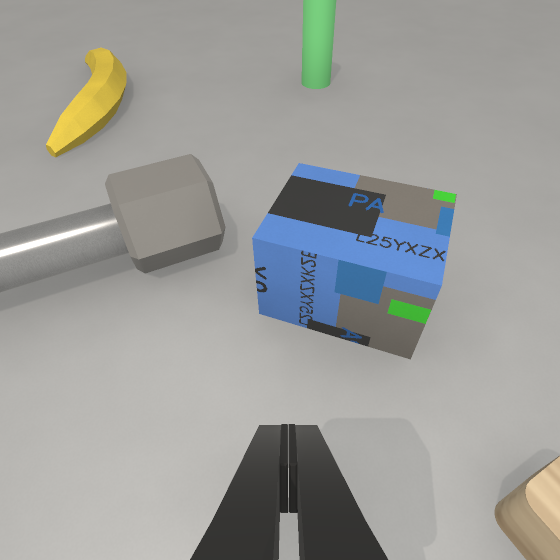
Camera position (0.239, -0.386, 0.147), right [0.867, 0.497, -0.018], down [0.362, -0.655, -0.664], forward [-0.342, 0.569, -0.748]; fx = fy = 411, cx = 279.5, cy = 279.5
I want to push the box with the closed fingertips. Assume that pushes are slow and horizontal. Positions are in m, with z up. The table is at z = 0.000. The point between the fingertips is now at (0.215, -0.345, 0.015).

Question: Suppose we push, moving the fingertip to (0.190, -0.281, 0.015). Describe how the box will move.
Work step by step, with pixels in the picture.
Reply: The push goes from (288, 442) to (310, 282).
In the picture, it goes mostly up.
The center of mass is at (352, 257). Projected to the push's height, it's at (350, 270).
The push's line passes left of the center of mass.
Pushing up, left of the center of mass, turns it clockwise.
Answer: It slides, and turns clockwise by about 15° (seen from above).

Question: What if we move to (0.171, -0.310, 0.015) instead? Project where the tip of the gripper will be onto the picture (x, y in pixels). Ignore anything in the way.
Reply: (234, 311)

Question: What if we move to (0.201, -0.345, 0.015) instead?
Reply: (250, 421)
